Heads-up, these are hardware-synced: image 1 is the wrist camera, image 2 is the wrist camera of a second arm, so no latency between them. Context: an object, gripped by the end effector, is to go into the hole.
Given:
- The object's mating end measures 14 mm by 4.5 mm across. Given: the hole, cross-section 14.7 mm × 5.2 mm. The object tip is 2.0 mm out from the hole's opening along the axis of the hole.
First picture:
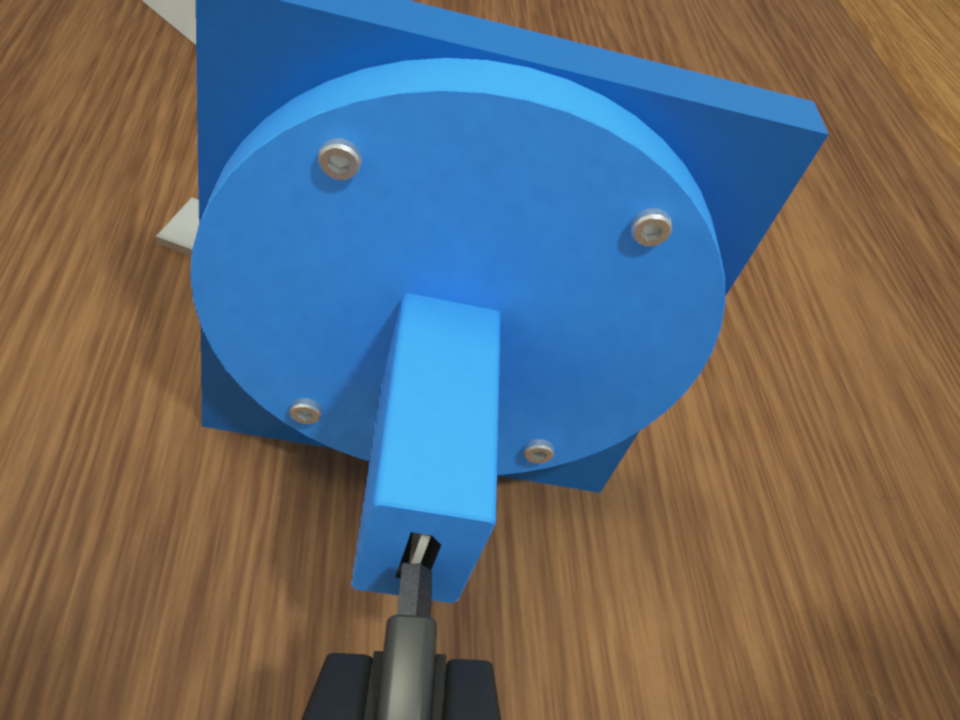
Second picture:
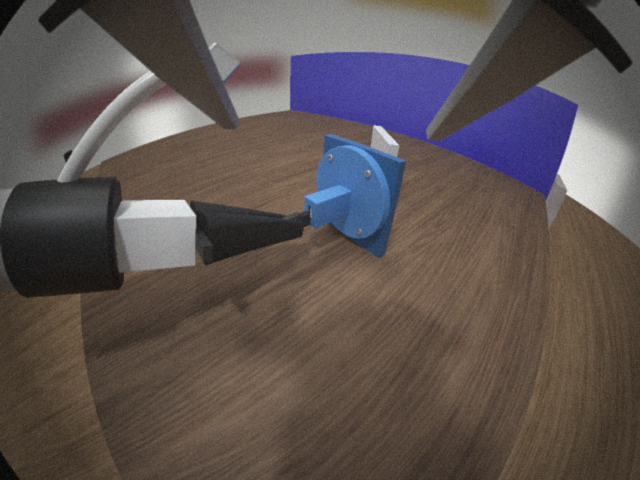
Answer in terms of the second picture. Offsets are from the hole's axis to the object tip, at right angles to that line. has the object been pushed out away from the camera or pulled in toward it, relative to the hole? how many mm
pushed out away from the camera, 2.2 mm

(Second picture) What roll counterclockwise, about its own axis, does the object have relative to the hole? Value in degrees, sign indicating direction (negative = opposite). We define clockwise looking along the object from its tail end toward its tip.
11

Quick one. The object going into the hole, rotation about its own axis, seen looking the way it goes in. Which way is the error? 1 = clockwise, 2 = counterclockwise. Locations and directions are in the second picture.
2
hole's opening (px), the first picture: (418, 558)
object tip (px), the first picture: (417, 584)
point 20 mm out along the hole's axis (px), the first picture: (406, 689)
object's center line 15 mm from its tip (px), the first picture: (408, 680)
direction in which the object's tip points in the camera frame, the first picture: [0.04, -0.73, 0.68]
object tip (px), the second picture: (308, 218)
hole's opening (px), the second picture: (309, 212)
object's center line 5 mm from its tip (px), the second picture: (304, 219)
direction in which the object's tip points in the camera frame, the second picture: [0.76, -0.38, 0.53]
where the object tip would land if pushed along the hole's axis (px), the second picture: (310, 217)
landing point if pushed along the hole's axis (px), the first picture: (418, 572)

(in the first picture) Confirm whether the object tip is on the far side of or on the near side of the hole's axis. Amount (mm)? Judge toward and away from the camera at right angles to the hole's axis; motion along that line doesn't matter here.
far side, 4.7 mm

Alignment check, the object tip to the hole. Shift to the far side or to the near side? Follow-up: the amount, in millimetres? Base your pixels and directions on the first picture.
near side, 4.7 mm

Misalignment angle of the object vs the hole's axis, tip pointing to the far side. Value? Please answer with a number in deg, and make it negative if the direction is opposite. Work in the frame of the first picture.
0
